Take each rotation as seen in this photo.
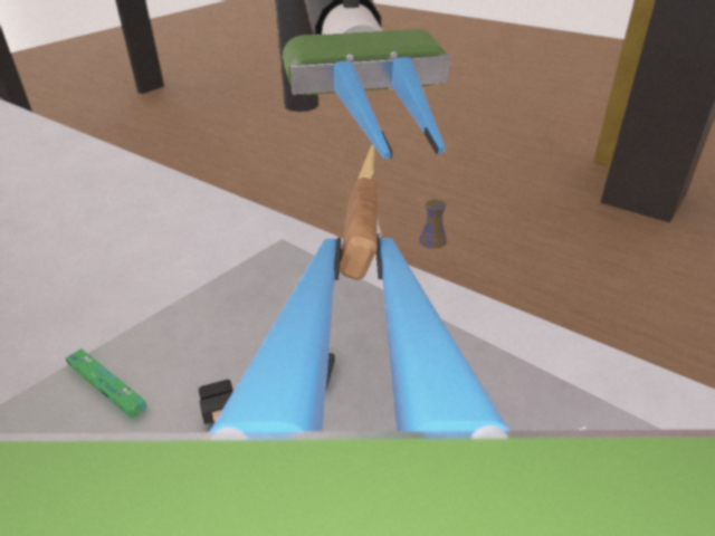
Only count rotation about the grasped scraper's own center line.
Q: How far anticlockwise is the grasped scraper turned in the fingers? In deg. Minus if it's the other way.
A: -22

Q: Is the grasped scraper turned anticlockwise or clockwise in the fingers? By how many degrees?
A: Clockwise, 22 deg

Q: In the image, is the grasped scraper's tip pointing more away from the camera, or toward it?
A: Away
